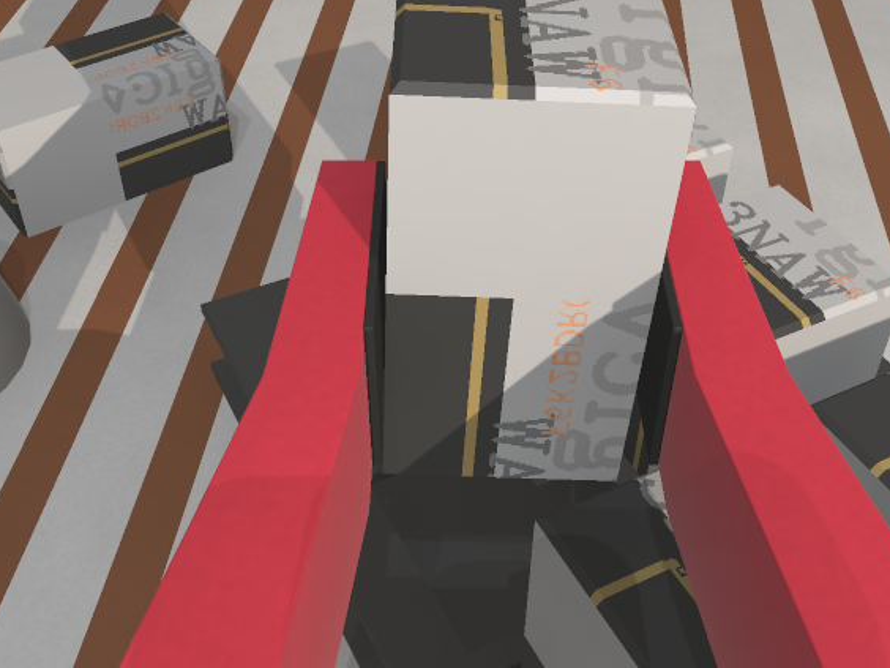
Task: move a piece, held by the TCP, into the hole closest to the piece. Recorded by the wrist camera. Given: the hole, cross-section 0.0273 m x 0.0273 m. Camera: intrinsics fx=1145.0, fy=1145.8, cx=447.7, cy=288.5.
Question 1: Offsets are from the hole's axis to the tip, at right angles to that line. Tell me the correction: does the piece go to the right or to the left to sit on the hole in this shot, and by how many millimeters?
To the right, 3.0 millimeters
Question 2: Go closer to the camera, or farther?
Farther.
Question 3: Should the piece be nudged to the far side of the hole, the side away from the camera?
Yes
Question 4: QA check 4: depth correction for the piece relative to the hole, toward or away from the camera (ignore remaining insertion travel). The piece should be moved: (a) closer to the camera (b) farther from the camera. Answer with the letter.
b
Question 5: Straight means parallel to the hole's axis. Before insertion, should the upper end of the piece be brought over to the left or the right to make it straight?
left
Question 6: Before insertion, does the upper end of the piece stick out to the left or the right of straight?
right
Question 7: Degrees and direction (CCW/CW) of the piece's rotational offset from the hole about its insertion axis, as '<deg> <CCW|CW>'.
27 CW
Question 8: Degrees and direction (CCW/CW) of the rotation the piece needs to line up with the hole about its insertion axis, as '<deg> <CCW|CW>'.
27 CCW
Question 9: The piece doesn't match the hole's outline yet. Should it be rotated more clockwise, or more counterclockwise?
It should be rotated more counterclockwise.
